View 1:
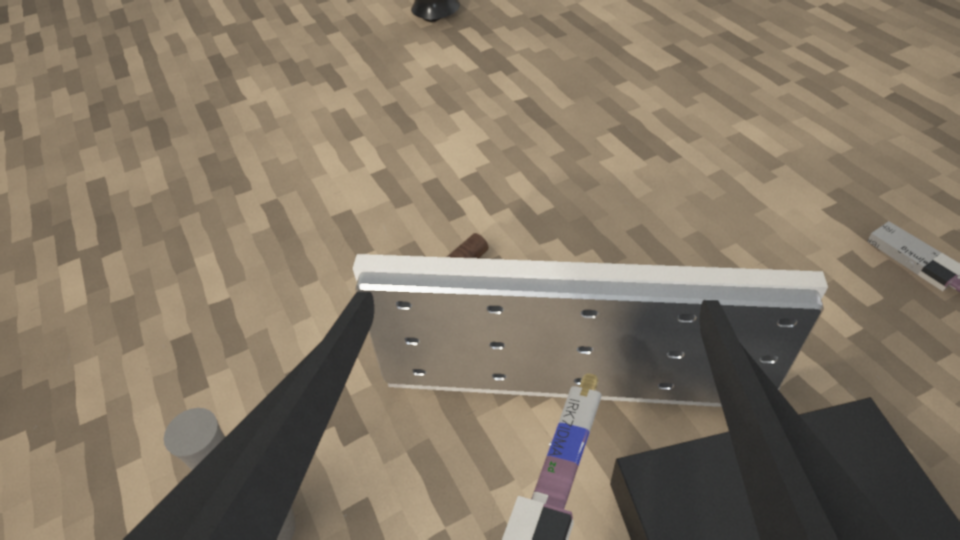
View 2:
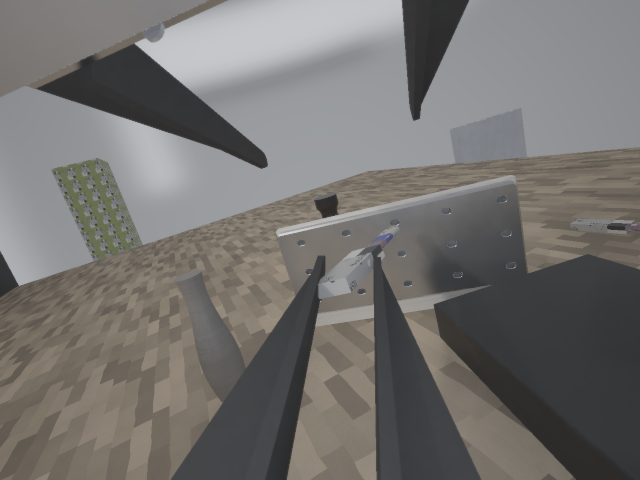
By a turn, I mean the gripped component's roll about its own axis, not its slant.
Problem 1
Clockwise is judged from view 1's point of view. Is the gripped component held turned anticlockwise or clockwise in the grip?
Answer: Anticlockwise

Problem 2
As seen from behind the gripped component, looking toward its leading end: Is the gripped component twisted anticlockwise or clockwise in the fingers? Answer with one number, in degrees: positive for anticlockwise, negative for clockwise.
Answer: 23

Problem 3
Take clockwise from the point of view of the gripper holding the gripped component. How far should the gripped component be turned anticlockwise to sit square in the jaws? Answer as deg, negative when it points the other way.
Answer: -23

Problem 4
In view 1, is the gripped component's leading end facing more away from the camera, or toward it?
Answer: Away
